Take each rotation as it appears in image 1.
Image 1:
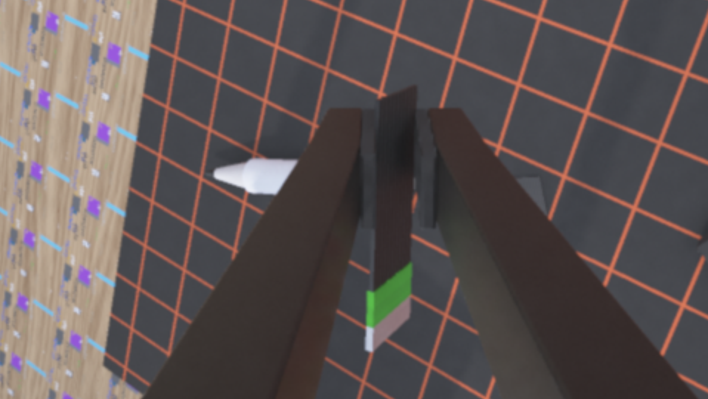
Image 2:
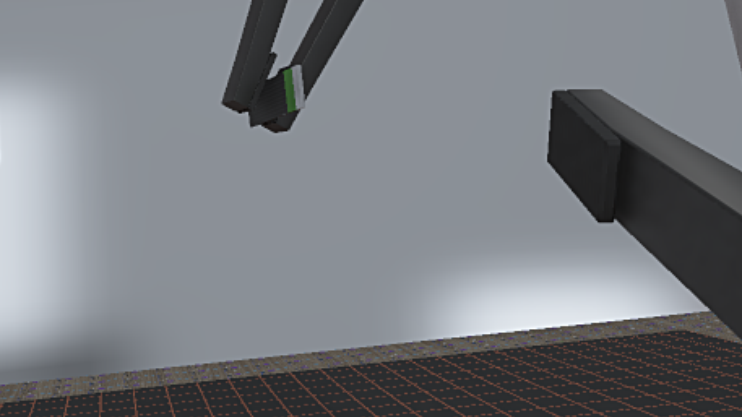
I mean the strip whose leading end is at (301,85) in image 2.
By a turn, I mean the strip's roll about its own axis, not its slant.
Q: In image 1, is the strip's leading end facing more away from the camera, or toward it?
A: away
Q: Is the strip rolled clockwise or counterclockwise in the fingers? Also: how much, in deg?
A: 29° clockwise
